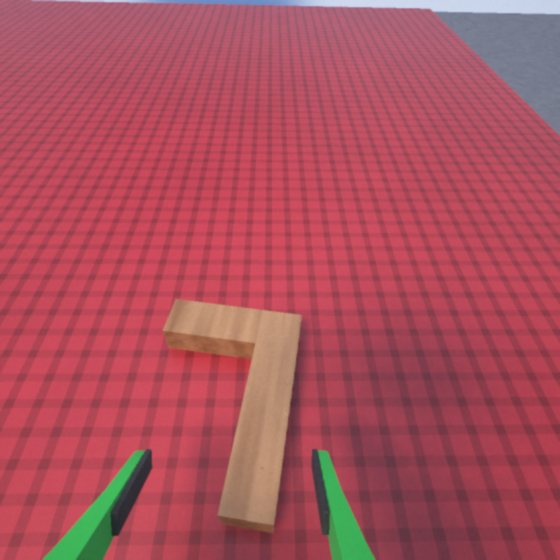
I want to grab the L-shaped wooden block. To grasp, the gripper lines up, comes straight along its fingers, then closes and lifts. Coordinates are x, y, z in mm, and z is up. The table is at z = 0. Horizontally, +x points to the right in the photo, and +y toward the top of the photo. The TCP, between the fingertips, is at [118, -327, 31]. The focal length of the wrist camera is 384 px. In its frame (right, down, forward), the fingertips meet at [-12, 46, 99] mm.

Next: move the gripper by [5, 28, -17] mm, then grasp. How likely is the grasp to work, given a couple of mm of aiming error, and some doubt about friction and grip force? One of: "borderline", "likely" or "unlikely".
borderline
